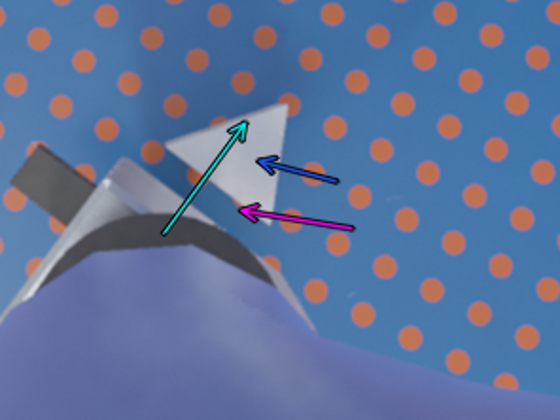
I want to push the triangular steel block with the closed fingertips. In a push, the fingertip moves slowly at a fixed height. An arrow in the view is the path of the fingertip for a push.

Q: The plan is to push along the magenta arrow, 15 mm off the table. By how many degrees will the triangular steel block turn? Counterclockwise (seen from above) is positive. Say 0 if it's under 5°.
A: -34
